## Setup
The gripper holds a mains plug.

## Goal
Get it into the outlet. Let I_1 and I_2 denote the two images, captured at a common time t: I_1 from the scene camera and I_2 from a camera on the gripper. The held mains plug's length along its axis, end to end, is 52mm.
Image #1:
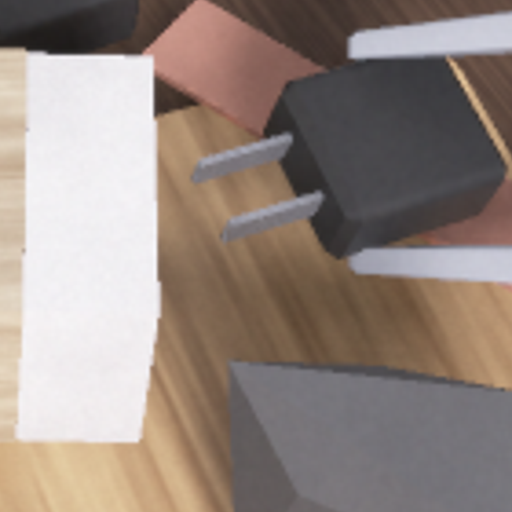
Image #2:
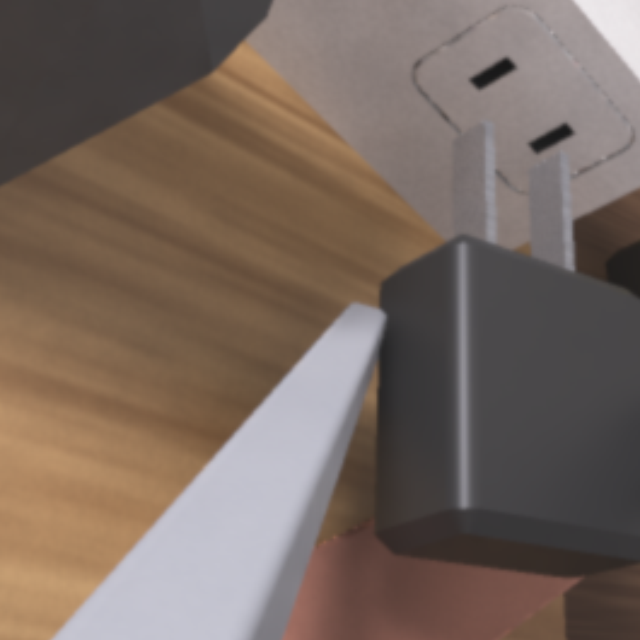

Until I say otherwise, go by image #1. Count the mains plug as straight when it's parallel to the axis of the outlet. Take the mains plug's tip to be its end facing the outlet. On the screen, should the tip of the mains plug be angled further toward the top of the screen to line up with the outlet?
Yes
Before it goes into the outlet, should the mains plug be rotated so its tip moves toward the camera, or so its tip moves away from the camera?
It should be rotated so its tip moves away from the camera.
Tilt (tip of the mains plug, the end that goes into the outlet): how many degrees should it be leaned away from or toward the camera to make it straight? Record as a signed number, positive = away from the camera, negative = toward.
19°
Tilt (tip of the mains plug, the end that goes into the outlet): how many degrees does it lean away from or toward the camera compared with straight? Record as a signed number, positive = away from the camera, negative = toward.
-19°
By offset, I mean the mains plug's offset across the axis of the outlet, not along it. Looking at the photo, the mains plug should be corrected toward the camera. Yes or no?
No
